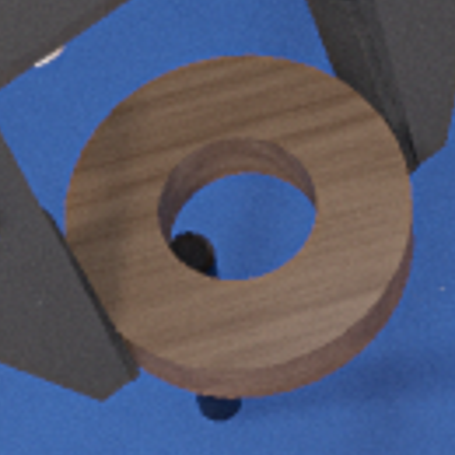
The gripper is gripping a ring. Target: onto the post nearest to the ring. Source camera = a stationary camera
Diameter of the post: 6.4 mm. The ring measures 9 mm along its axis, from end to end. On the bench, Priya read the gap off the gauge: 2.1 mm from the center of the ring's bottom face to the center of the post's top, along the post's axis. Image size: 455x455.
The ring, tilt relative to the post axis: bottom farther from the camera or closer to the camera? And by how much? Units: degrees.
1° farther

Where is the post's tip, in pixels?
[187, 252]

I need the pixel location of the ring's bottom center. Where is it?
[246, 242]

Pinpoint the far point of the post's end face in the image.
[184, 234]

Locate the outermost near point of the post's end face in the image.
[190, 270]

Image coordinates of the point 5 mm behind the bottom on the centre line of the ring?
[241, 223]

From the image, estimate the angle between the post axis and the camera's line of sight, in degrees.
28

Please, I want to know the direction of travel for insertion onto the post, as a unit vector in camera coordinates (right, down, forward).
[0.02, 0.36, 0.93]

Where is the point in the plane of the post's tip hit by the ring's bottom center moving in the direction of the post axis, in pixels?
[247, 250]
